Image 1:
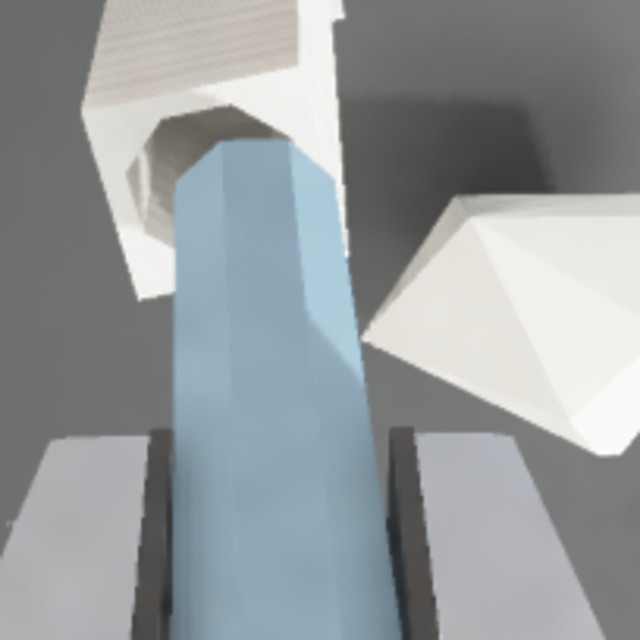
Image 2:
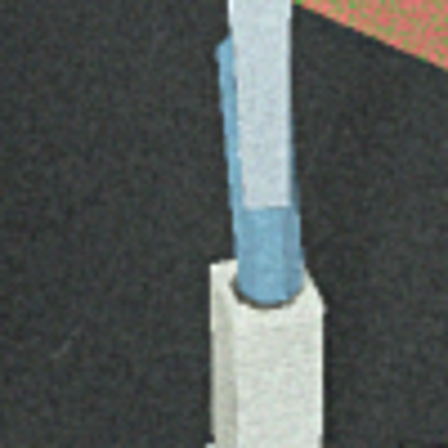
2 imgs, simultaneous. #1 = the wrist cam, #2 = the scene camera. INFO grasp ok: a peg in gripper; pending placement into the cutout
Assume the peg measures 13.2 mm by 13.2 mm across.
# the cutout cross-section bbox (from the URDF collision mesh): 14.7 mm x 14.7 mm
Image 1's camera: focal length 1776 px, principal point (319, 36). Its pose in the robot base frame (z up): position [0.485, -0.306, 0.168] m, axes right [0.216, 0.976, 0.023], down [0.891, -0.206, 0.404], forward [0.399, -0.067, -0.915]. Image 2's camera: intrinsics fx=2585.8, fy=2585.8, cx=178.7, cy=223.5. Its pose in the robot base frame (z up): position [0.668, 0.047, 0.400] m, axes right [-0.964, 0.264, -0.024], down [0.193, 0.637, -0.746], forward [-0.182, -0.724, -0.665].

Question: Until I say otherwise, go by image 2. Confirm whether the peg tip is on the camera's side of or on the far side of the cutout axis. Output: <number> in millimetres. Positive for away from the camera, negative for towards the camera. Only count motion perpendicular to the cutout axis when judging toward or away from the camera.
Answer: -3.3
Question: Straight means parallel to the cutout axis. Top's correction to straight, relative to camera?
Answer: 3° away from the camera.
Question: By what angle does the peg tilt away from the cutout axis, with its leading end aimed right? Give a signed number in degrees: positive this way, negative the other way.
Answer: 3
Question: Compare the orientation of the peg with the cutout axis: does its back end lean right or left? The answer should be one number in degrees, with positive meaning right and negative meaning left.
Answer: -3
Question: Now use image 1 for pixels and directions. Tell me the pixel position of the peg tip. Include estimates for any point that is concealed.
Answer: (255, 208)
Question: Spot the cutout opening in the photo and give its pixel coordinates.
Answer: (217, 186)
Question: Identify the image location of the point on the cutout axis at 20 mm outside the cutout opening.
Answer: (209, 313)
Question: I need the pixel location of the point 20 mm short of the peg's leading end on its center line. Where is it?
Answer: (265, 356)
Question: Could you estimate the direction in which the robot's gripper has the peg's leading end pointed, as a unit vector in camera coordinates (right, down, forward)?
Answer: [-0.07, -0.46, 0.89]
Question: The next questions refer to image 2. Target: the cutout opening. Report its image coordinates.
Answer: (266, 285)
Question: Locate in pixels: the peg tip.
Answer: (270, 278)
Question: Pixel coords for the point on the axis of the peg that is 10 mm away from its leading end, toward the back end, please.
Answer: (267, 244)
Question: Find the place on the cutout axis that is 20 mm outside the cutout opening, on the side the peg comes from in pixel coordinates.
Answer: (266, 213)
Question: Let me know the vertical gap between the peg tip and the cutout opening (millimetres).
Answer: 5.0
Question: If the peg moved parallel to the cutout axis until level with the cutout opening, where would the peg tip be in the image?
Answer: (270, 296)
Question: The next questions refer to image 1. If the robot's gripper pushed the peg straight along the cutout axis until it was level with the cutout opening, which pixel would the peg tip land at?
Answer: (255, 179)
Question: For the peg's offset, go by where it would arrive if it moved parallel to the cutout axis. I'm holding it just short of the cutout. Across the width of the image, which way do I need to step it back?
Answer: To the left.
